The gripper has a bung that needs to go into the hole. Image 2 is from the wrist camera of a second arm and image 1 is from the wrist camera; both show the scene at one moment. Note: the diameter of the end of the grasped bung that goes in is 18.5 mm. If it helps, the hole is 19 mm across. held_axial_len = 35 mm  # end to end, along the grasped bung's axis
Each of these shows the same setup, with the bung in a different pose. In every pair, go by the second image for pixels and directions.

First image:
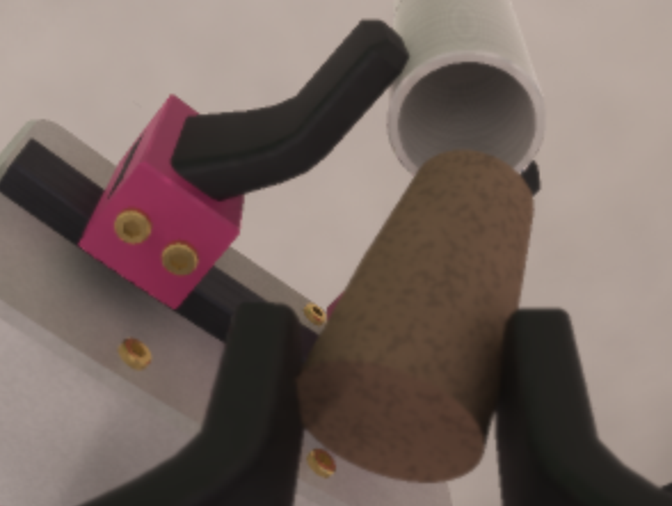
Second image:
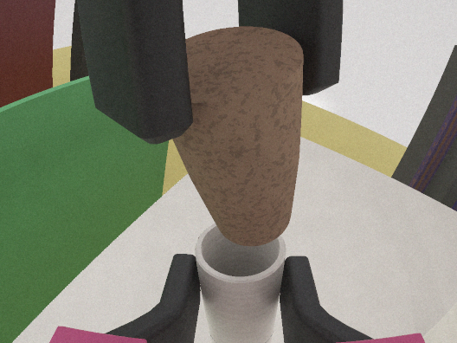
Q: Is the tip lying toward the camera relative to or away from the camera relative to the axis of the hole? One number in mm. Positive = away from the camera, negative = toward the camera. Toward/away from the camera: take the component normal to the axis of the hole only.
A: -2.8
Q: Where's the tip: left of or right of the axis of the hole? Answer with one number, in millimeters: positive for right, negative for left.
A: +2.7
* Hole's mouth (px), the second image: [240, 245]

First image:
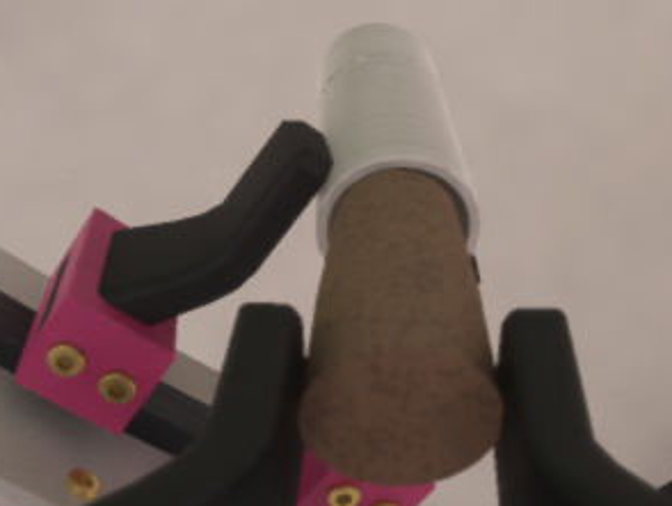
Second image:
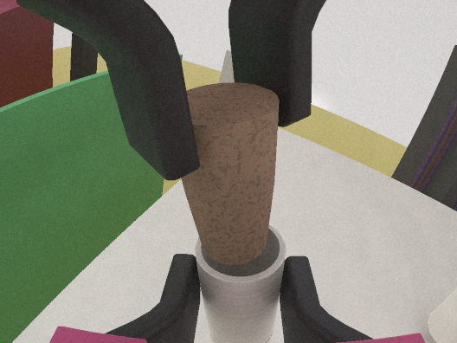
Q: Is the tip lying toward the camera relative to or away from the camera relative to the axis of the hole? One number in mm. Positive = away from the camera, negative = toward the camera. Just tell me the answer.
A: +1.3
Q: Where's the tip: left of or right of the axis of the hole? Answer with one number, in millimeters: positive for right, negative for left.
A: -1.5
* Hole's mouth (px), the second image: [240, 245]

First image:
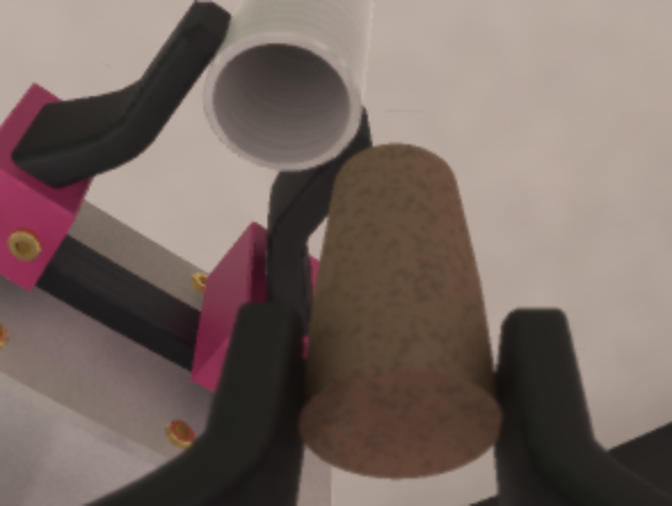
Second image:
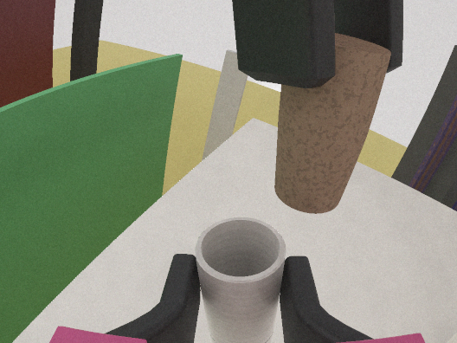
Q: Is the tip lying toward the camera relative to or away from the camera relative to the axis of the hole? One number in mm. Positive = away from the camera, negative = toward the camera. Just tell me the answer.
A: +7.7
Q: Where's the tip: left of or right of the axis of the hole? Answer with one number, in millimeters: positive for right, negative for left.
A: +14.8
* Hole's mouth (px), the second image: [240, 245]

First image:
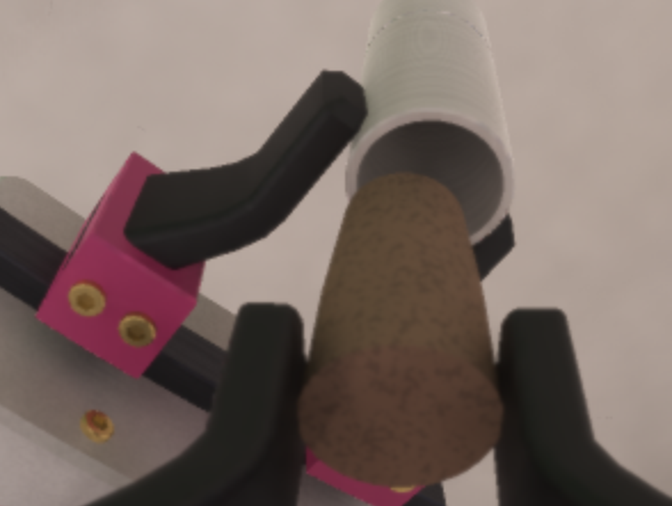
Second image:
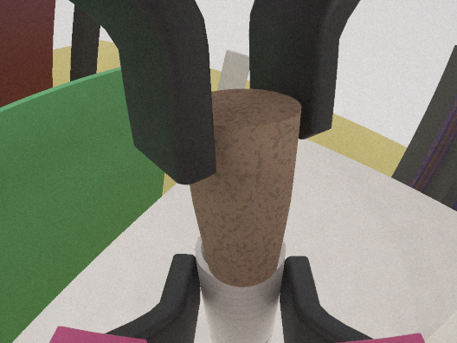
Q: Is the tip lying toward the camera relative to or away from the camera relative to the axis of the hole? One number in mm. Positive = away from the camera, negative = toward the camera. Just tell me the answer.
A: -5.9
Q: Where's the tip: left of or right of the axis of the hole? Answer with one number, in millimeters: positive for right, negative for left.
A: +0.6
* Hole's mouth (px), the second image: [240, 245]

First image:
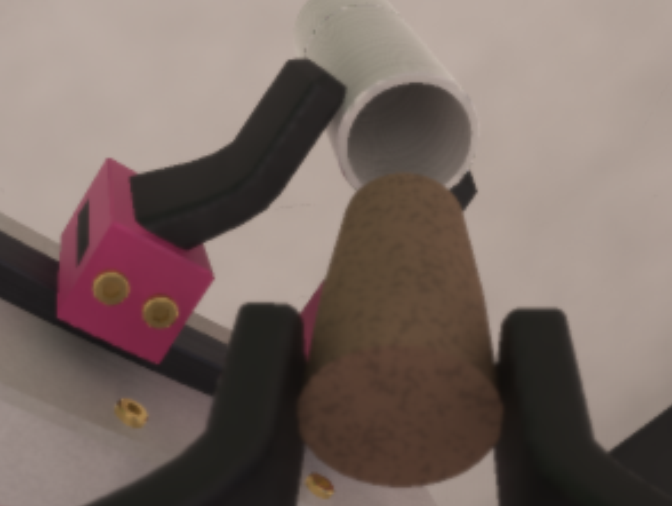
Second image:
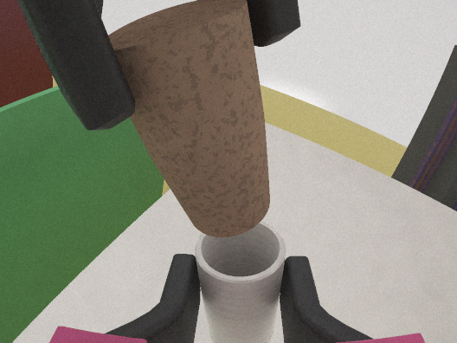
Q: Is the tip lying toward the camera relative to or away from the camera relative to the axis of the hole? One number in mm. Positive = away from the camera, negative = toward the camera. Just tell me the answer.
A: -5.7
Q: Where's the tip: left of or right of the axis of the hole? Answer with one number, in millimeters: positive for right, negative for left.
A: -2.2
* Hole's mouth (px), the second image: [240, 245]
